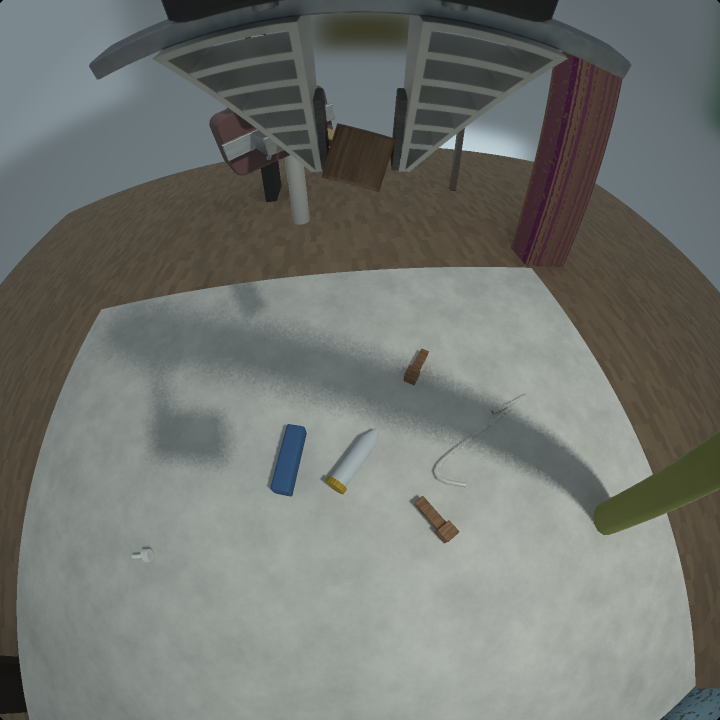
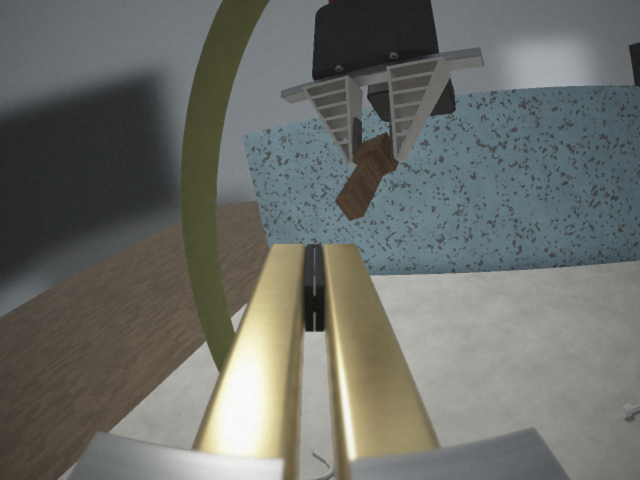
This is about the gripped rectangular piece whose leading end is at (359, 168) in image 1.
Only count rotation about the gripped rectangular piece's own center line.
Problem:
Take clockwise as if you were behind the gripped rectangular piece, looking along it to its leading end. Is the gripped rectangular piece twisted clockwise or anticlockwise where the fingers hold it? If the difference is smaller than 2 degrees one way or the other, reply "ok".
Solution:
Clockwise
